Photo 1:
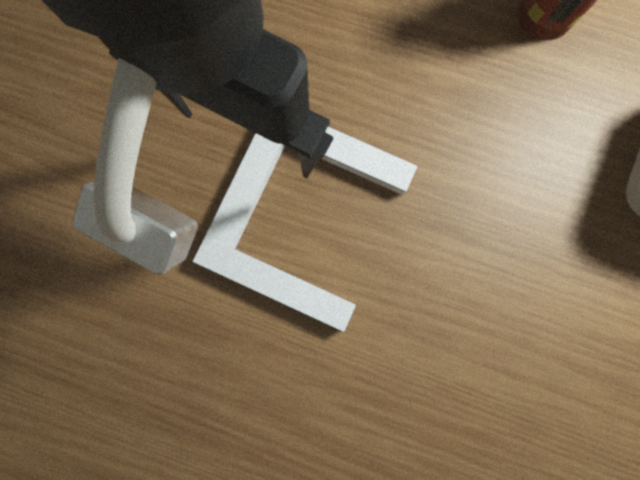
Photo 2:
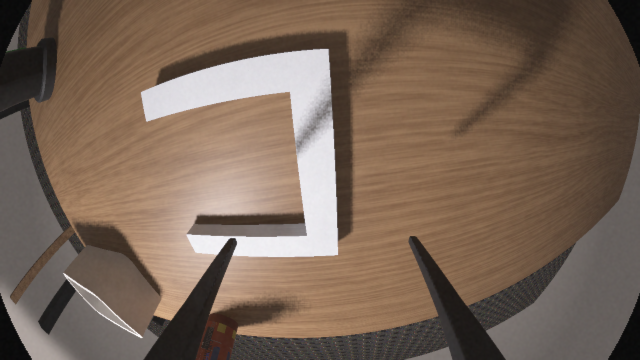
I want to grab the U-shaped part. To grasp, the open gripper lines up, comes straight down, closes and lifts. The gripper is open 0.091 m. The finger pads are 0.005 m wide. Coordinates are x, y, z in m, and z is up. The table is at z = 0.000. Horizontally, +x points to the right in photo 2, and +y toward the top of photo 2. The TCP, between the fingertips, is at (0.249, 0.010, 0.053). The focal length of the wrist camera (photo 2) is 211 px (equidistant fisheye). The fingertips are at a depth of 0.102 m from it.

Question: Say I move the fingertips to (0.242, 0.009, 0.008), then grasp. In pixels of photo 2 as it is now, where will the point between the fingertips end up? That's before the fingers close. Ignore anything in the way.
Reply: (312, 198)

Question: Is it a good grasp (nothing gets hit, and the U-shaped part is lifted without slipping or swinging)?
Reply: Yes

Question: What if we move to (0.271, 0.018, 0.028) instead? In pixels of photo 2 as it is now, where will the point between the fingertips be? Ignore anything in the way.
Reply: (360, 202)

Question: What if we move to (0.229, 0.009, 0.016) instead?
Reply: (292, 203)
